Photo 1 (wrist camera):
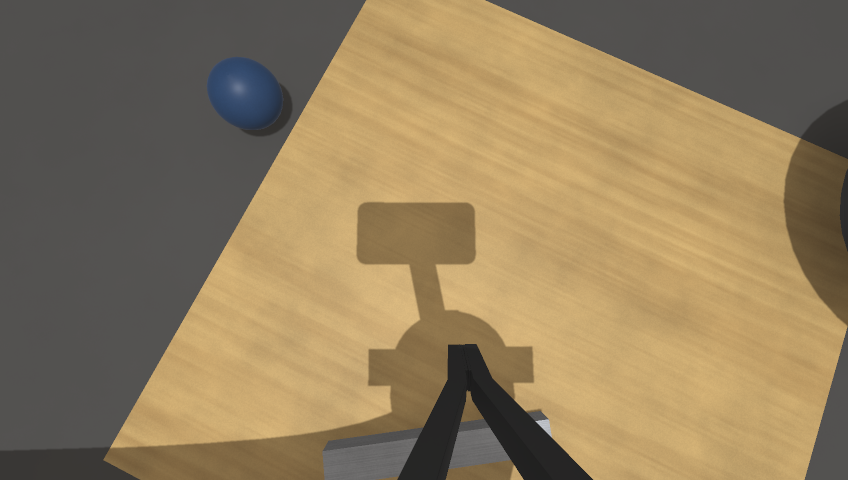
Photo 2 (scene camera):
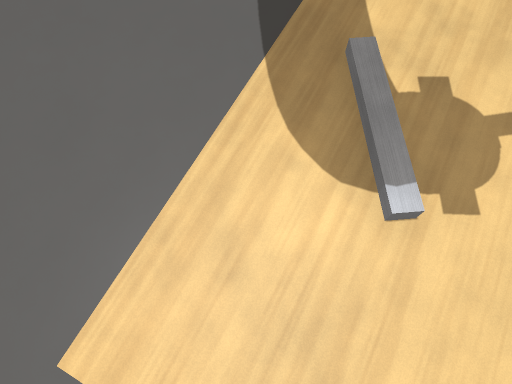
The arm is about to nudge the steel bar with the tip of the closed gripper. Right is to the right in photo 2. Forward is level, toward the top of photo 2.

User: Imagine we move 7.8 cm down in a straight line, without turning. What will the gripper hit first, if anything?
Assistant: The table
